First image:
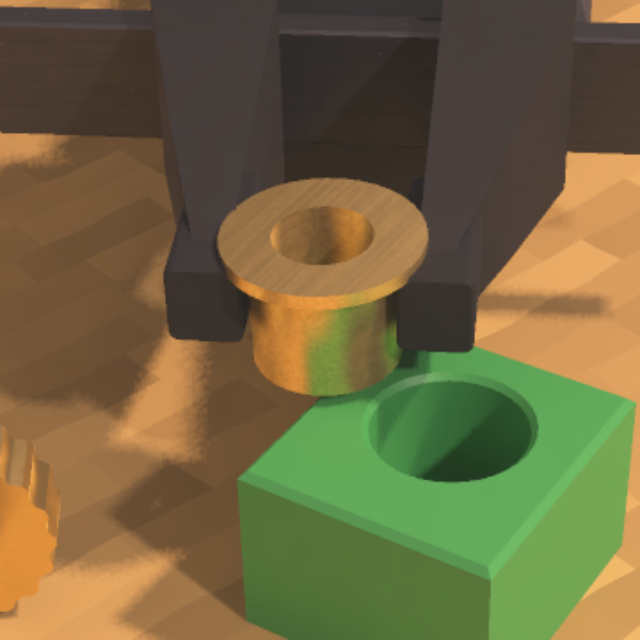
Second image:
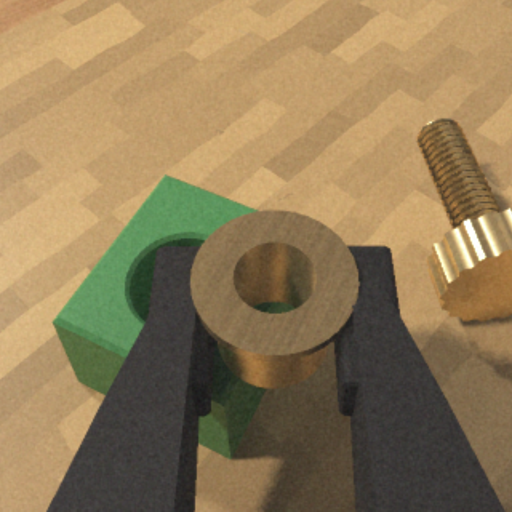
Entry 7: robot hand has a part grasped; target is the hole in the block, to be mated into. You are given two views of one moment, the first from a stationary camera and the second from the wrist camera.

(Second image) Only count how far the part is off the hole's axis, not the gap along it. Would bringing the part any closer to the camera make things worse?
Yes
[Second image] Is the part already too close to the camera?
Yes
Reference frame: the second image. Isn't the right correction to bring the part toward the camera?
No
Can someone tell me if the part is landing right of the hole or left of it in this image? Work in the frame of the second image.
It's landing right of it.
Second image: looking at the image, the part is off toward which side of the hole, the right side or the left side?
the right side
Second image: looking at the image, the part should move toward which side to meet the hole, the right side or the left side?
the left side
